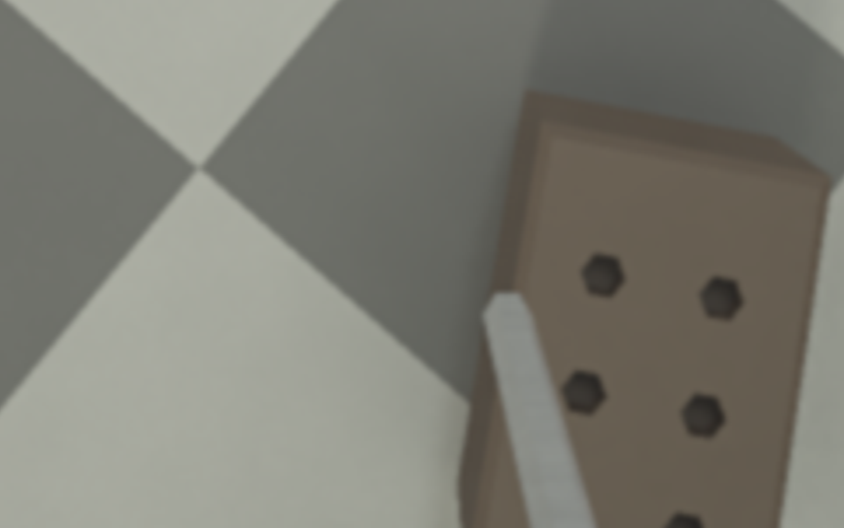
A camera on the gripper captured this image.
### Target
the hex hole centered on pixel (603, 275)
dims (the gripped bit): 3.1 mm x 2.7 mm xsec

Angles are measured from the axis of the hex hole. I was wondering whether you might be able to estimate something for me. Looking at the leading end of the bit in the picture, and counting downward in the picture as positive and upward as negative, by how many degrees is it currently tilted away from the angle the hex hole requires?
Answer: -5°
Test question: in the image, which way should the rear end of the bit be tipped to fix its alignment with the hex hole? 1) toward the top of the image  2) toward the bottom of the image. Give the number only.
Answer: 1
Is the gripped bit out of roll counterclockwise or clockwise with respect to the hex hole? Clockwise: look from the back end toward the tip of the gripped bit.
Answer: Counterclockwise
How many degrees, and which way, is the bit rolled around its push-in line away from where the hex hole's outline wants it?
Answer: 10° counterclockwise.
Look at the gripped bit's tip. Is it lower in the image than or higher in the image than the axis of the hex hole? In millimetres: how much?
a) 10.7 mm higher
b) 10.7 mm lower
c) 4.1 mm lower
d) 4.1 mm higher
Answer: d
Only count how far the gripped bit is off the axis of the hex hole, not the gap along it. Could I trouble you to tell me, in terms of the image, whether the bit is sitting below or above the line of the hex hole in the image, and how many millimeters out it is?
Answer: Above, 4.1 mm
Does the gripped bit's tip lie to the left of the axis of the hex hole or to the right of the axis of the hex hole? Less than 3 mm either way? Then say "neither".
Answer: Left
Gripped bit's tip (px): [507, 314]
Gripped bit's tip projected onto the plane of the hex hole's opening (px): [486, 223]
